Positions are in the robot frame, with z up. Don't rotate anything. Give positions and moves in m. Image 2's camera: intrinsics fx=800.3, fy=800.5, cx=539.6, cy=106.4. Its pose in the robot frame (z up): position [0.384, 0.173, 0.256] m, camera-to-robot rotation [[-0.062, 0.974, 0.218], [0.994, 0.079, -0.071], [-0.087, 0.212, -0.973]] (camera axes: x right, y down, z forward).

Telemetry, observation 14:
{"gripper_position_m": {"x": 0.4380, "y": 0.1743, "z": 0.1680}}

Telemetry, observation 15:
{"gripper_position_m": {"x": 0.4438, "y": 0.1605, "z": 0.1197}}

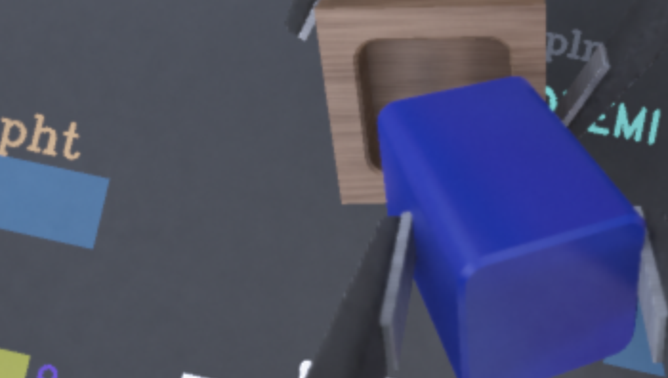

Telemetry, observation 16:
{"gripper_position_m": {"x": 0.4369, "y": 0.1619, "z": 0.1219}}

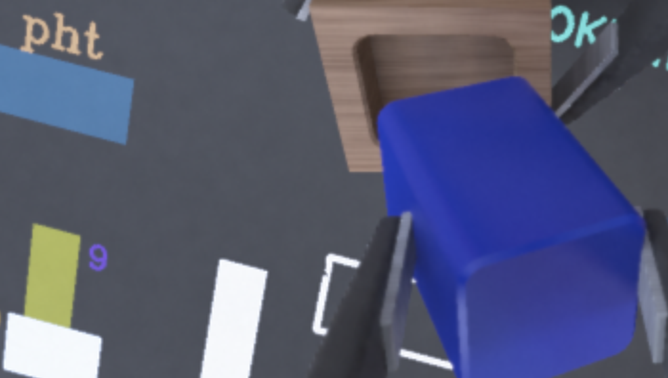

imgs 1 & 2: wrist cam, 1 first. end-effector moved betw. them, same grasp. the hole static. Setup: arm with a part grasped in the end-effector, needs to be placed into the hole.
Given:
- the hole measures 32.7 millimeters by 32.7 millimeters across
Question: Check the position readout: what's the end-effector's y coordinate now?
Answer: 0.1619 m

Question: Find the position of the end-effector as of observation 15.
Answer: {"x": 0.4438, "y": 0.1605, "z": 0.1197}
